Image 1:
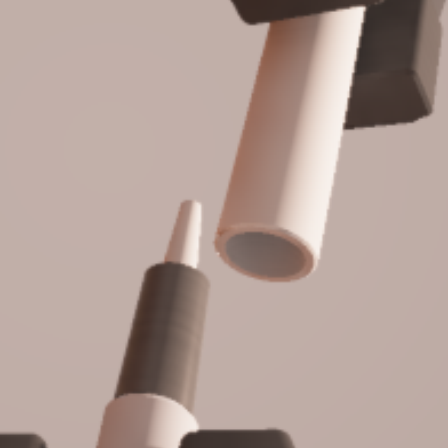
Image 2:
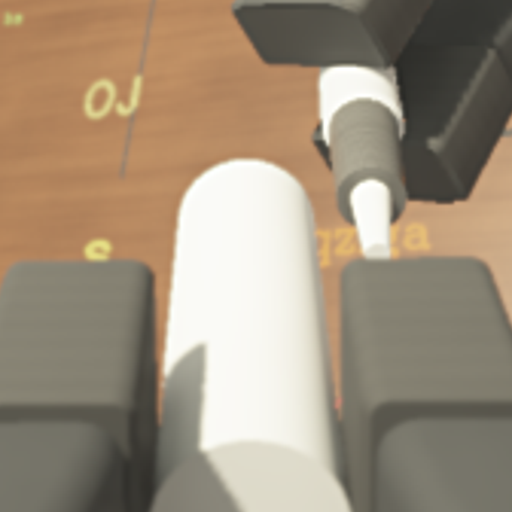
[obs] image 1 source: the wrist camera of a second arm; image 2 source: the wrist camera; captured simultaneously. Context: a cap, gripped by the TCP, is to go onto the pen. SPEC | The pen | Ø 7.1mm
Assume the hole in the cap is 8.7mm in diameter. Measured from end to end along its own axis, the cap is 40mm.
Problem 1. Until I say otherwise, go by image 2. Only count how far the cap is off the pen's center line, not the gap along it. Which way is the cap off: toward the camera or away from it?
Toward the camera, 4 mm.
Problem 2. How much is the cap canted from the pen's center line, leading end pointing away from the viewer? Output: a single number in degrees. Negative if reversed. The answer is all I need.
+6
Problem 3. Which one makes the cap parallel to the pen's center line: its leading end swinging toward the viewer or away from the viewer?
toward
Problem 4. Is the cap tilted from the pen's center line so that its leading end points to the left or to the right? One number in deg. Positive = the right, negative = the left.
-2
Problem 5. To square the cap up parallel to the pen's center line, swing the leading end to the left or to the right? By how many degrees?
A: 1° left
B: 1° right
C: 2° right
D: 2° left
C
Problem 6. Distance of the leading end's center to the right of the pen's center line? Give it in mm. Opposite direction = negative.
-11
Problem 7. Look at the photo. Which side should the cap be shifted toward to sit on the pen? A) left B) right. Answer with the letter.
B
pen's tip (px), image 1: (191, 206)
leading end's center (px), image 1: (264, 255)
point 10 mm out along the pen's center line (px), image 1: (204, 134)
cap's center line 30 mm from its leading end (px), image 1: (309, 52)
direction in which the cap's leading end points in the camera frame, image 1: [-0.27, 0.77, -0.58]
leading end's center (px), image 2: (247, 223)
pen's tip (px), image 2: (377, 254)
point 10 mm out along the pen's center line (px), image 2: (385, 323)
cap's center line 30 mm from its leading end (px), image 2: (249, 427)
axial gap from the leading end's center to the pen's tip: 1 mm
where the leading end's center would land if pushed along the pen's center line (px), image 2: (247, 215)
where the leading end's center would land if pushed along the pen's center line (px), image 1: (263, 265)
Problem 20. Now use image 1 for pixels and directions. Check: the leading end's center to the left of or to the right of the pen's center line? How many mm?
right, 8 mm
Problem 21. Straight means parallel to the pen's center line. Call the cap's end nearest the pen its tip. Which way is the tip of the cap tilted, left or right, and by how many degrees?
Left, 4 degrees
